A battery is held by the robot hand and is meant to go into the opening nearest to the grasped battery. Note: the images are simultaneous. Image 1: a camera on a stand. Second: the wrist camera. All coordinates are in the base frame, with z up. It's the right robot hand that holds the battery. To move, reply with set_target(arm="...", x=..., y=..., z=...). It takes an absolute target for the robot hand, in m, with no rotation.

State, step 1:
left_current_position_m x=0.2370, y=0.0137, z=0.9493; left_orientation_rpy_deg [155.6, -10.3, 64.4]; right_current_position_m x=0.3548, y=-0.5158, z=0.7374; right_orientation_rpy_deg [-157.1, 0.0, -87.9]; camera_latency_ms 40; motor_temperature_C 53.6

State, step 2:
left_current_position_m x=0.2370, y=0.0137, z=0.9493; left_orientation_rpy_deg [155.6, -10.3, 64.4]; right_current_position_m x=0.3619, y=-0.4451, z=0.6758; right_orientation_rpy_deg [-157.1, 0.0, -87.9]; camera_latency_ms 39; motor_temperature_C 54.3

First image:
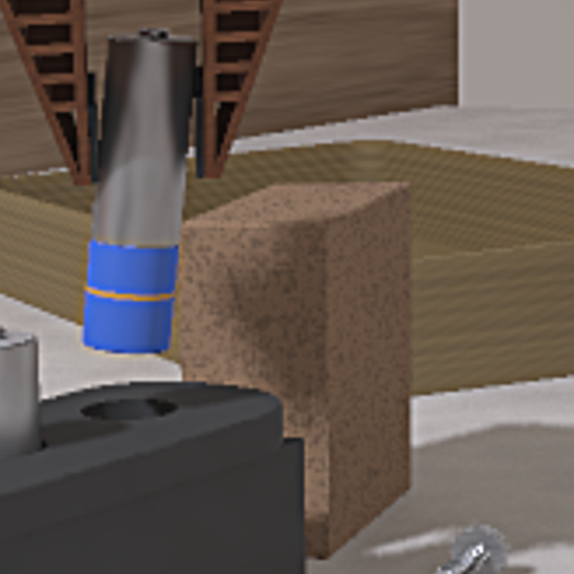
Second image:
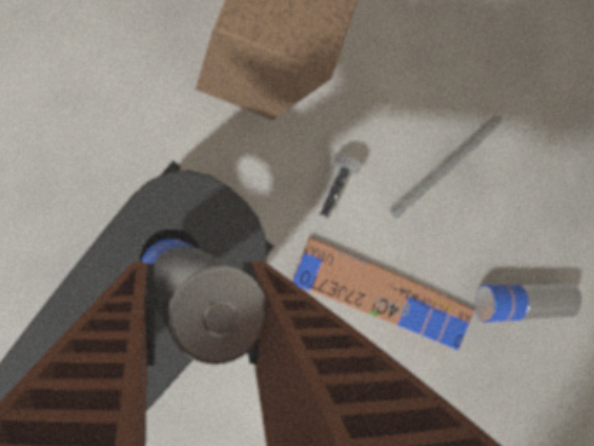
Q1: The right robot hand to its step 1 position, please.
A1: set_target(arm="right", x=0.3548, y=-0.5158, z=0.7374)
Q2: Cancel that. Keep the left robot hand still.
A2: set_target(arm="left", x=0.2370, y=0.0137, z=0.9493)
